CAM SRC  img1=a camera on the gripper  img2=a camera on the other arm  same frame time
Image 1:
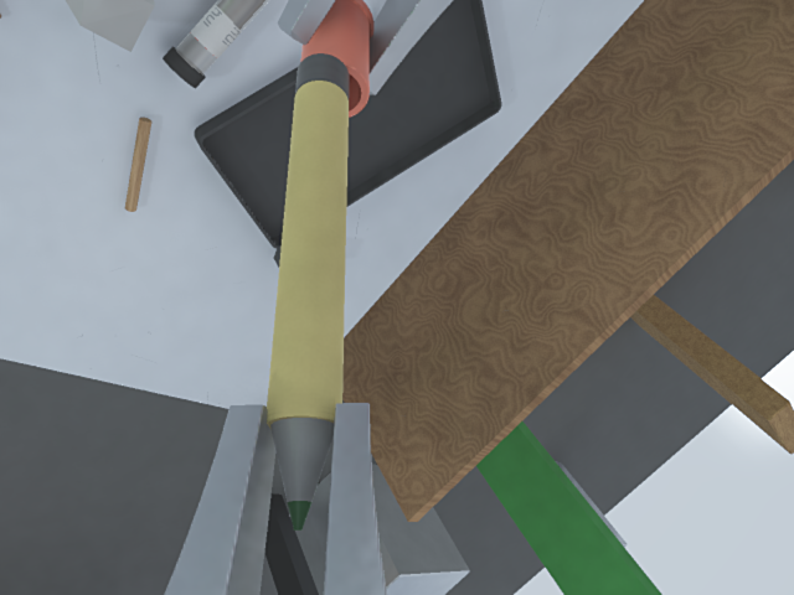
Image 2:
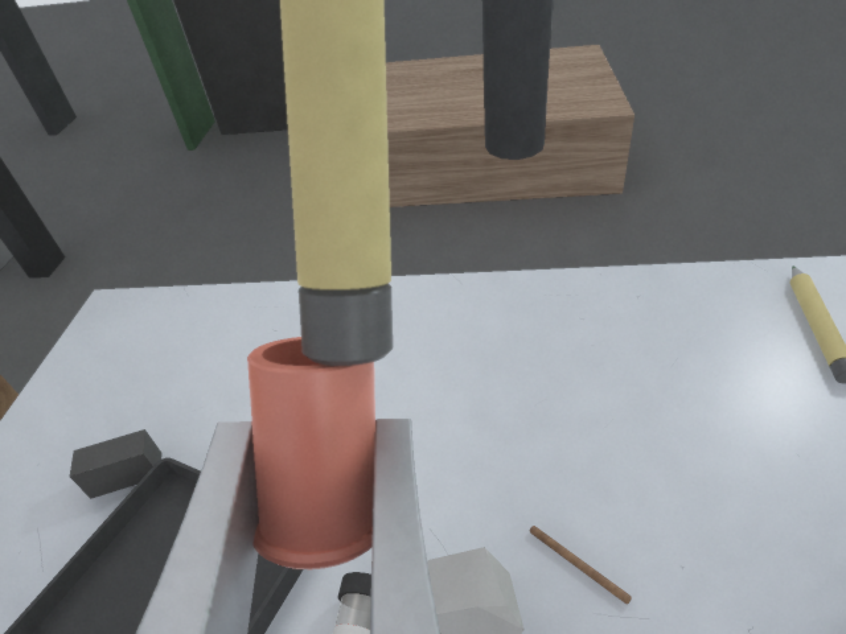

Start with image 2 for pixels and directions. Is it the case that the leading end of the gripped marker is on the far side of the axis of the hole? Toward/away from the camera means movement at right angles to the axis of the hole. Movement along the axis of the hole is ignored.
no

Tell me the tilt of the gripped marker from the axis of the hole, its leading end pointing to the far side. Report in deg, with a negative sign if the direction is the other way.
-1
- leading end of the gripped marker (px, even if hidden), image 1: (323, 73)
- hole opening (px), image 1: (334, 92)
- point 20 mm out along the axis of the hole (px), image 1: (331, 143)
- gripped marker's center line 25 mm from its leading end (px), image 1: (319, 140)
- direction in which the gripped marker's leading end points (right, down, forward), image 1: [-0.03, -0.87, 0.49]
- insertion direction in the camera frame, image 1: [-0.03, -0.86, 0.50]
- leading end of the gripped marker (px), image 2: (348, 354)
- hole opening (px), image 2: (311, 350)
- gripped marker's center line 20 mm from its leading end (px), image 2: (342, 224)
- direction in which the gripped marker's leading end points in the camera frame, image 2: [0.01, 0.98, 0.22]
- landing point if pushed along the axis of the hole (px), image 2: (348, 356)
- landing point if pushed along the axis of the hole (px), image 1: (323, 72)

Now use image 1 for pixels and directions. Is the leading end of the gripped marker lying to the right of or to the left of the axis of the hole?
left
